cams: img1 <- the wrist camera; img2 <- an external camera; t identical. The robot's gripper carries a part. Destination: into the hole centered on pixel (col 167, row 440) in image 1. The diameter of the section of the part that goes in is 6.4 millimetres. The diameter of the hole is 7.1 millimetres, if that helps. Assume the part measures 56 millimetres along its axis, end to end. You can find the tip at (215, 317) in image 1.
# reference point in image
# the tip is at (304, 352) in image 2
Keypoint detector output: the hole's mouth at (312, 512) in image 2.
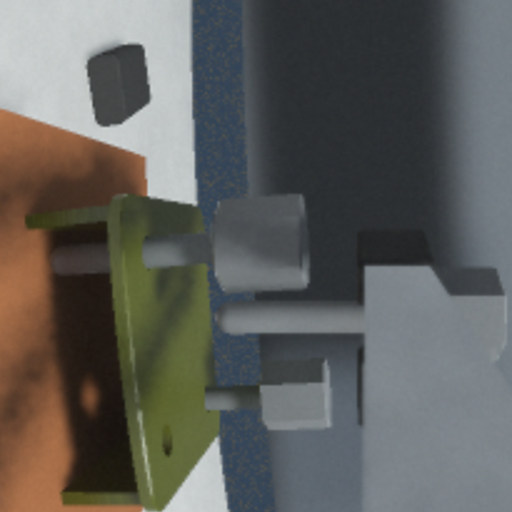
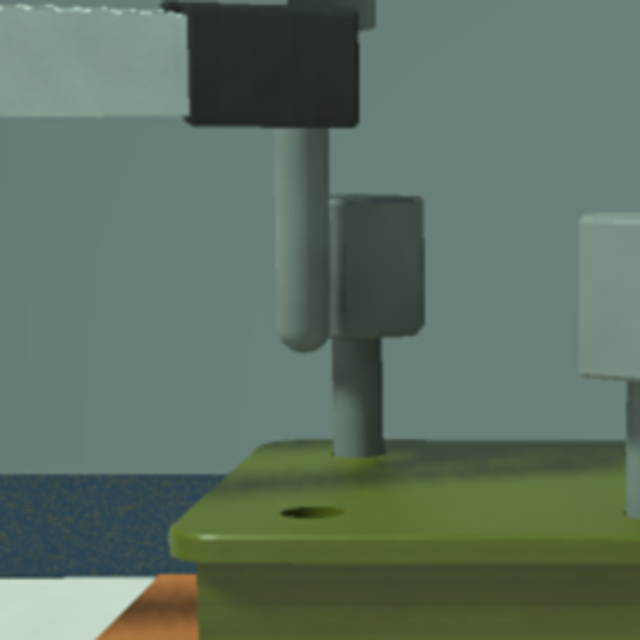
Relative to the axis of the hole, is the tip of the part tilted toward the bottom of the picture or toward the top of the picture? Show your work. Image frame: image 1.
Tip at (215, 317)
50 mm back along its center line: (468, 316)
If it were straight, that would be at (469, 303)
The difference has a component of 11.5 px toward the bottom of the picture
At about 5.04 px/mm, that's 11.5 / 5.04 = 2.3 mm
Its tail end leans asin(2.3 / 50) = 3° that way, so its tip points toward the top of the picture
So: Up
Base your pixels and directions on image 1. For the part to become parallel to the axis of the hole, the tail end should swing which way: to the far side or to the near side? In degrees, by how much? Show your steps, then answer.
If it were straight, the part would be seen about 76° from end-on
It's seen about 78° from end-on
Its tail end leans 78 - 76 = 2° to the far side, so its tip points to the near side
So: 2° to the near side
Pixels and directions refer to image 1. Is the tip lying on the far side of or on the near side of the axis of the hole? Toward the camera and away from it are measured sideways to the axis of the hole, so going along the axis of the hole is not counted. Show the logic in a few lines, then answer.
Image 1: tip at (215, 317), hole at (167, 440)
Image 2: tip at (304, 352), hole at (312, 512)
Let g be the gap along the axis, d the offset away from image 1's camera, and s the offset downward in image 1
s ≈ -25.0 mm
In image 1 it looks 10.2 mm out along the axis: 0.95 g + 0.31 d + 0.03 s = 10.2
In image 2 it looks -0.6 mm across the axis (right is positive): 0.94 d - 0.35 s = -0.6
Solving: g = 14.8 mm, d = -9.9 mm
So: Near side
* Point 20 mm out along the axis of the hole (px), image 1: (257, 437)
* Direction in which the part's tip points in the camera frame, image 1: [-1.00, 0.01, -0.05]
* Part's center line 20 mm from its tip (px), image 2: (302, 187)
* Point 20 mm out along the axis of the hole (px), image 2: (308, 332)
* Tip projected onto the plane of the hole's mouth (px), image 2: (306, 471)
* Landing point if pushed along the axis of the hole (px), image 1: (146, 322)
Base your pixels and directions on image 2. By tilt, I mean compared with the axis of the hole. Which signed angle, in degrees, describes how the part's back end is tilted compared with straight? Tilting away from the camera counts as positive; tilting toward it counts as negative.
-3°
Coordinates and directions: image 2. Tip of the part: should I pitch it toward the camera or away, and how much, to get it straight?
Toward, 3°
